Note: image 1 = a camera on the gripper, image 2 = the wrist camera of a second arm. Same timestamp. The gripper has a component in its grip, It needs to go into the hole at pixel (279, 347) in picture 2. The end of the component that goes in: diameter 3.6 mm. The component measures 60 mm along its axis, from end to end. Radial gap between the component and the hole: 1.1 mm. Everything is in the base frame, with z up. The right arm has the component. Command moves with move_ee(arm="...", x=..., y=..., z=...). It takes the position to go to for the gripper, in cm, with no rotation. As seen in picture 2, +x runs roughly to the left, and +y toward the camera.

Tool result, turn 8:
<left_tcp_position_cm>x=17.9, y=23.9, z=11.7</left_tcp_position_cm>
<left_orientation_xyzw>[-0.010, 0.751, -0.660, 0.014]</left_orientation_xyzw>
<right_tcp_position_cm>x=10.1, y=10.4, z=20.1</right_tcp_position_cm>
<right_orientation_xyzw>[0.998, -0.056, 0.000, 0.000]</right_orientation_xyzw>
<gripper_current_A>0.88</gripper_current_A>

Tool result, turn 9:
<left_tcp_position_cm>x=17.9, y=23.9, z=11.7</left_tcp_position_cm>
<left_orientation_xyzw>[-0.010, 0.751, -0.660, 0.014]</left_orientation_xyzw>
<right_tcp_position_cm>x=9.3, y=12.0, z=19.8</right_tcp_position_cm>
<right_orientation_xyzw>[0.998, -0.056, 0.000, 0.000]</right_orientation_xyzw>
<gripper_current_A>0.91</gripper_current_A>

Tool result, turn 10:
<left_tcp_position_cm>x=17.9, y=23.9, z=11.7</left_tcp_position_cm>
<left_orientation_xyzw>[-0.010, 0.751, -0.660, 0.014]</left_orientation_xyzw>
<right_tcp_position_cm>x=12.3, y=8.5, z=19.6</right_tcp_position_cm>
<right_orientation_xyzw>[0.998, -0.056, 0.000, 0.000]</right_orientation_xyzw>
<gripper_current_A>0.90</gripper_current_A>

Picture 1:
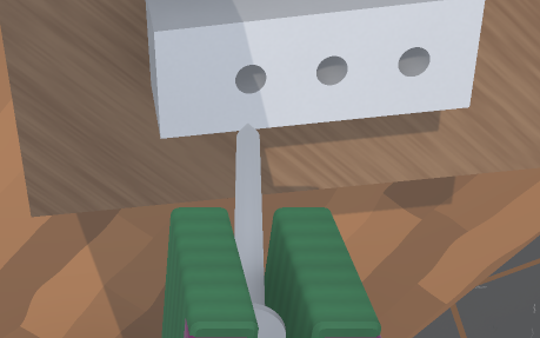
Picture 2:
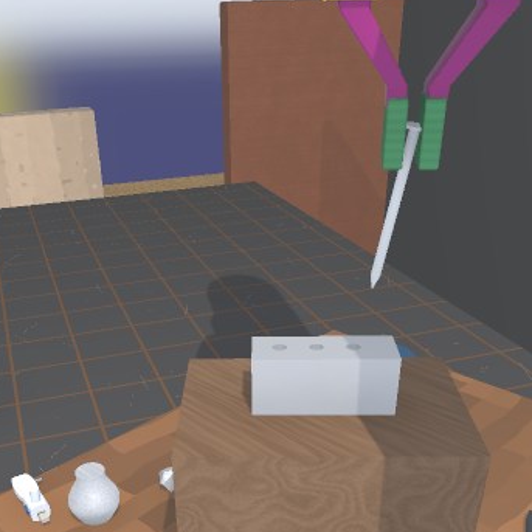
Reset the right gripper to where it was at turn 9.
move_ee(arm="right", x=9.3, y=12.0, z=19.8)

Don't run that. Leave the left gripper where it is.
move_ee(arm="left", x=17.9, y=23.9, z=11.7)

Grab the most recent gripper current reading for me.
0.90 A
